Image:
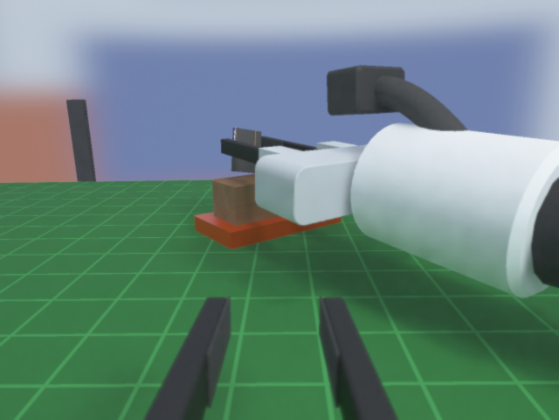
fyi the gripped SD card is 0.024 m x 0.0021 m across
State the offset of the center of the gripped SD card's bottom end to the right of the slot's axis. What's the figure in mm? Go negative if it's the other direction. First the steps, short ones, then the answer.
Lower end at (245, 172), slot at (249, 178)
Gap along the axis ≈ 4.2 mm
Pushed straight in, it lands at (245, 177)
Its miss has a component of 3.6 px to the left
Scale that way ≈ 1.34 px/mm
Offset = 3.6 / 1.34 = 2.7 mm
Answer: -2.7
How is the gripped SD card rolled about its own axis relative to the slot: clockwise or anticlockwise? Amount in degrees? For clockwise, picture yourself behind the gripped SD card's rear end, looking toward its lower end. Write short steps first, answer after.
Across its lower end, its midline runs from (231, 171) to (259, 173)
Matched to the slot, that would run from (231, 171) to (258, 173)
So it's rolled about 1° clockwise
Answer: clockwise, 1°
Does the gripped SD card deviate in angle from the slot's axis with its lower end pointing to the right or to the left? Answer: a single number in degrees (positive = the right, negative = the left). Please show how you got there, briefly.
Lower end at (245, 172)
30 mm back along its center line: (247, 132)
If it were straight, that would be at (244, 131)
The difference has a component of 3.2 px to the right
At about 1.35 px/mm, that's 3.2 / 1.35 = 2.4 mm
Its rear end leans asin(2.4 / 30) = 5° that way, so its lower end points to the left
Answer: -5
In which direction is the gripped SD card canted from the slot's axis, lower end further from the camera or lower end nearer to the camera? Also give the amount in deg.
nearer, 13°
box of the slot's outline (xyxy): [234, 176, 264, 181]
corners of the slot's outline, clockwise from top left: (234, 180), (262, 176), (264, 177), (236, 181)
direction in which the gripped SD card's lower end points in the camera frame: [-0.05, 1.00, 0.03]
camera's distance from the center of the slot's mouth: 31.2 cm
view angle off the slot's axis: 80°
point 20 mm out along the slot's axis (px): (248, 151)
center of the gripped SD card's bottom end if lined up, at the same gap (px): (249, 173)
